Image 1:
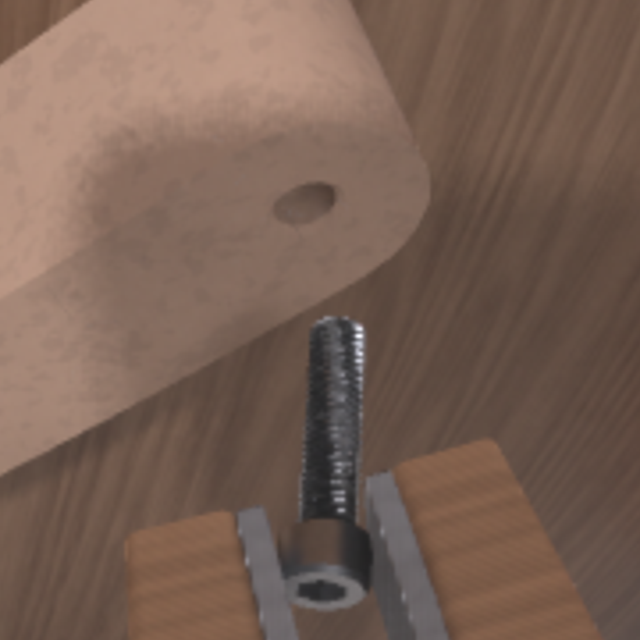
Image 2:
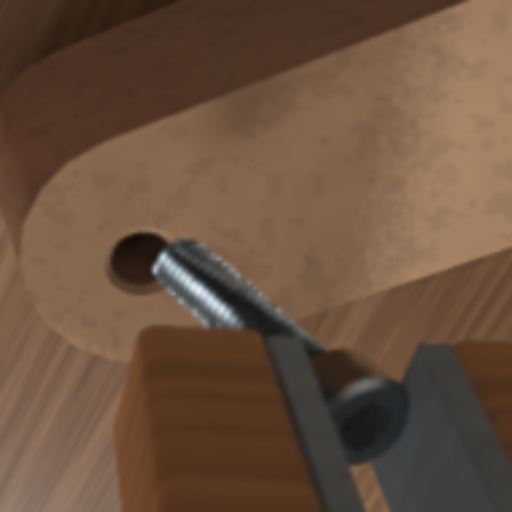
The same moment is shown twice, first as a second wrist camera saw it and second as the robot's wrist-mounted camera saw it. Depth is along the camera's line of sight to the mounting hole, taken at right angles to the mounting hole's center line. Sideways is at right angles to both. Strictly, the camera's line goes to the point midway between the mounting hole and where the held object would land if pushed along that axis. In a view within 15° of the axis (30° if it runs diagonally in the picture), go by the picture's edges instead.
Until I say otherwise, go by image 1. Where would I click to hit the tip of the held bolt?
(337, 330)
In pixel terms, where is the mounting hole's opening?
(307, 210)
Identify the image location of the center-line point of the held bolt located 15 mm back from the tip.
(326, 528)
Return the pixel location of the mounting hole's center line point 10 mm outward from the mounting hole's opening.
(347, 327)
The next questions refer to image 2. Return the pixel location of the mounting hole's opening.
(143, 262)
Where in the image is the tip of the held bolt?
(178, 261)
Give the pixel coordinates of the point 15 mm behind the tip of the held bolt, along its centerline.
(316, 383)
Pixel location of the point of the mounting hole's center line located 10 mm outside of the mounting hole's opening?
(178, 328)
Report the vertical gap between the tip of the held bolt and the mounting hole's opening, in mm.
7.6 mm
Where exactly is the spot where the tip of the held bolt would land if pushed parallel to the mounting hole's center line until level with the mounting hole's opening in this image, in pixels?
(152, 214)
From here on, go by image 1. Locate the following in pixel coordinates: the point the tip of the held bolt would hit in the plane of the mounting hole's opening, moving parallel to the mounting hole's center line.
(308, 244)
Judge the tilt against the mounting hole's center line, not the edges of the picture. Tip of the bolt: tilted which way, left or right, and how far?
17° to the right
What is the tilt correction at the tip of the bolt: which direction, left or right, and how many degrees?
Left, 17°
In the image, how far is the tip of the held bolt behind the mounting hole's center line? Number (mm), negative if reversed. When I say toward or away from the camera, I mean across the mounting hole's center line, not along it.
+3.9
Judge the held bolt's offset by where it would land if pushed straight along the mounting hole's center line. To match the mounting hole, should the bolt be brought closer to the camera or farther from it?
Closer
